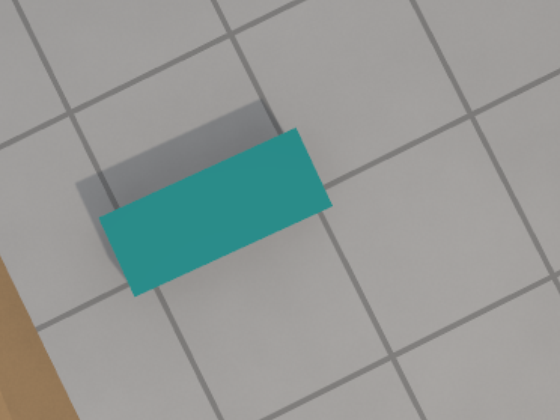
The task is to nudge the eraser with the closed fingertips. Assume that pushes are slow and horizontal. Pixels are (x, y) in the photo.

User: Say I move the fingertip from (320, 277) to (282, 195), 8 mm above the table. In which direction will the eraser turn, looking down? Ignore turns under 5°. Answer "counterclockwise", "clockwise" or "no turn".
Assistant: counterclockwise

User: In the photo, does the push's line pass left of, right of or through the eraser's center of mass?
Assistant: Right of it

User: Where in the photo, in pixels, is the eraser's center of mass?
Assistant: (213, 213)

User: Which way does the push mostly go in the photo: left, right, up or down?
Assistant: up
